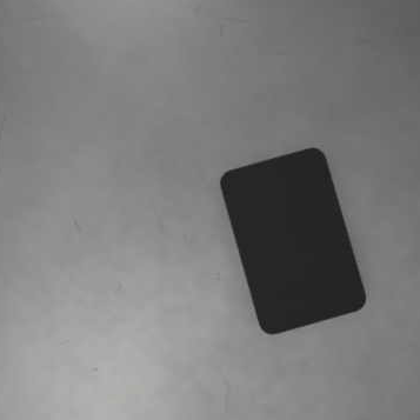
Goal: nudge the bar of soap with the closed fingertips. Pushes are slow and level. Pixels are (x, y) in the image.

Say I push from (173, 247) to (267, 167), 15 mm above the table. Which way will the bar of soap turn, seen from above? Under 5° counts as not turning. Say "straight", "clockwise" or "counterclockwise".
clockwise
